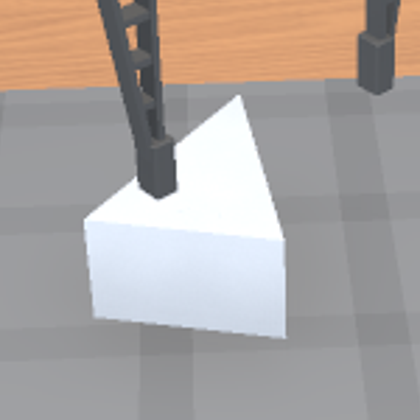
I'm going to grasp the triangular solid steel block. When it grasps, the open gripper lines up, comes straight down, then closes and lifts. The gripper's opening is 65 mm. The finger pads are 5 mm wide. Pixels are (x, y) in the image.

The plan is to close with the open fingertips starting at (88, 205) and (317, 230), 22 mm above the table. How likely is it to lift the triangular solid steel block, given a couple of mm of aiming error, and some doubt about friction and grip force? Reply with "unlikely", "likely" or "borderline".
likely
